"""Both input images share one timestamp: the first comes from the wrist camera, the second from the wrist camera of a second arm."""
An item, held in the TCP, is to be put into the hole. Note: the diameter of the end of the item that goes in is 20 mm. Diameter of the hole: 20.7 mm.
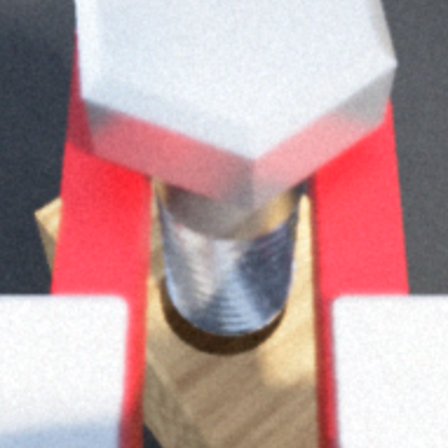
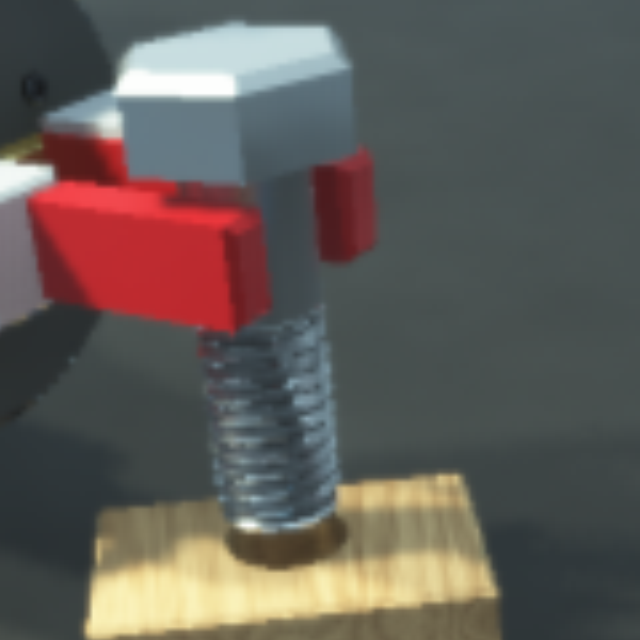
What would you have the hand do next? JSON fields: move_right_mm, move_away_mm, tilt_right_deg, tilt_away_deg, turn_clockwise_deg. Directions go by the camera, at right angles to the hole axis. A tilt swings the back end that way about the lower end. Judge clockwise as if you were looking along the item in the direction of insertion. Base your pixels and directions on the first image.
{"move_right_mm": -0.8, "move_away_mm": 0.0, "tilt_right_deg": 1, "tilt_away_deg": 1, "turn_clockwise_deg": 0}
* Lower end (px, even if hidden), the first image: (229, 278)
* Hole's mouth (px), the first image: (224, 294)
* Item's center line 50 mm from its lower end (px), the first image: (229, 106)
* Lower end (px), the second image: (280, 505)
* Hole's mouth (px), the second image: (286, 536)
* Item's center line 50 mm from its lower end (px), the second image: (246, 199)
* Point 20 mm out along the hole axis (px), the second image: (275, 426)
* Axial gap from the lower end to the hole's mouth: 6 mm
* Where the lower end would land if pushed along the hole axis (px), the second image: (283, 538)
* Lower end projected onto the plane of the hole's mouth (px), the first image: (229, 294)
